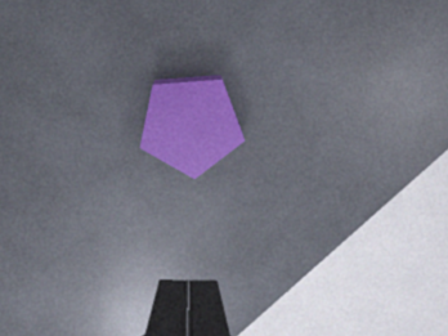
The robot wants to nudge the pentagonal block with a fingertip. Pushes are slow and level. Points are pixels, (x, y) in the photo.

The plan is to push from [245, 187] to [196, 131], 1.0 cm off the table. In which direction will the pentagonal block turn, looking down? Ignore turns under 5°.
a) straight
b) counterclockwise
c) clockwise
a
